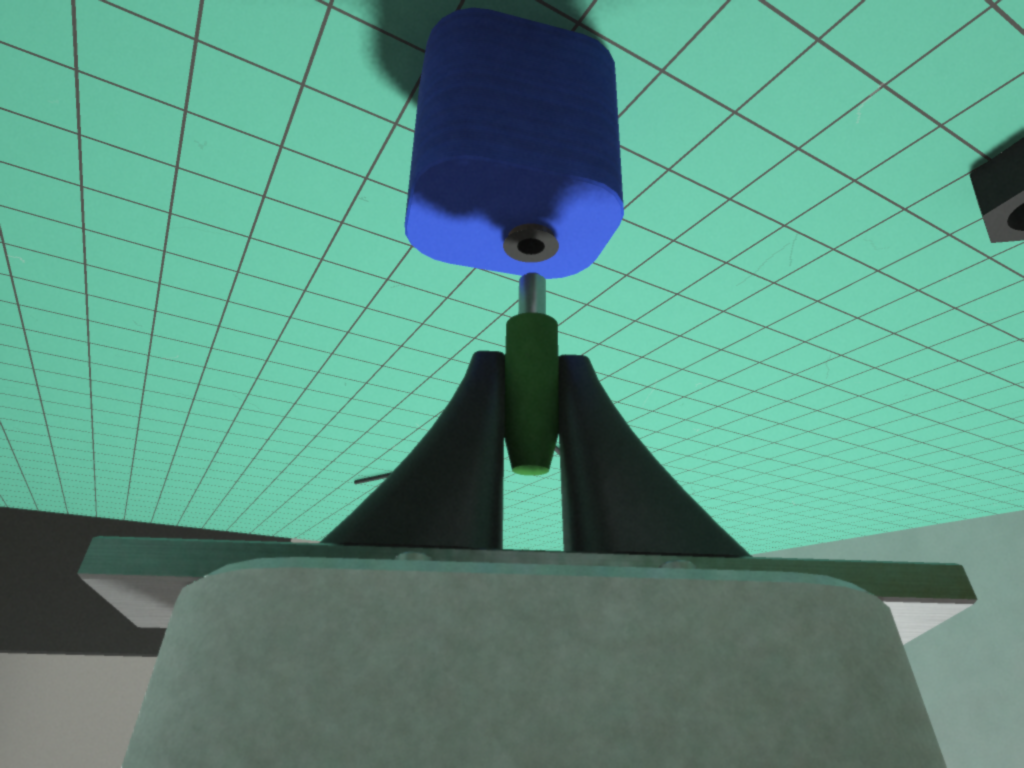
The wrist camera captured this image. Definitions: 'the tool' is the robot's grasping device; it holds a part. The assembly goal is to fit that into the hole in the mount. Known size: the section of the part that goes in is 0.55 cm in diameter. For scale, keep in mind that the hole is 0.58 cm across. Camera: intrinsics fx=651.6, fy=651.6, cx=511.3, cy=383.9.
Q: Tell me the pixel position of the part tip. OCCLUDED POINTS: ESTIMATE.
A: [532, 277]
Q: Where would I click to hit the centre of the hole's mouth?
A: [530, 246]
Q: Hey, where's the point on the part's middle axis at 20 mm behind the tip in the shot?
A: [531, 367]
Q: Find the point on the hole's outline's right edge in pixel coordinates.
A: [544, 246]
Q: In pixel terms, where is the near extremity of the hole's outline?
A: [531, 238]
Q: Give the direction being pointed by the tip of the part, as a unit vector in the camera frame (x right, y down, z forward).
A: [0.02, -0.92, 0.40]
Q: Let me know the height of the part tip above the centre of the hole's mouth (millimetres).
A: 8.3
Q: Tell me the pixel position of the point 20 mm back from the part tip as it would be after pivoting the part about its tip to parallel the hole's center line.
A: [531, 367]
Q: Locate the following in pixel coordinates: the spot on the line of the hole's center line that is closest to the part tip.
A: [530, 280]
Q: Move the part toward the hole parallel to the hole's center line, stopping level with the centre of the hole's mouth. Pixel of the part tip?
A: [532, 243]
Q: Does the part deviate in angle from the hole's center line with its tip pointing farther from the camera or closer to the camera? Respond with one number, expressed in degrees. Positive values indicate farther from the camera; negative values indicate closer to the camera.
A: 0
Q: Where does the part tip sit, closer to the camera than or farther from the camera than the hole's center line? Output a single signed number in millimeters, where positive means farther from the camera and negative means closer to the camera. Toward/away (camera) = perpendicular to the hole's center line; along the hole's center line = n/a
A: -0.9
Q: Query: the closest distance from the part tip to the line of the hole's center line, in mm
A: 1.0
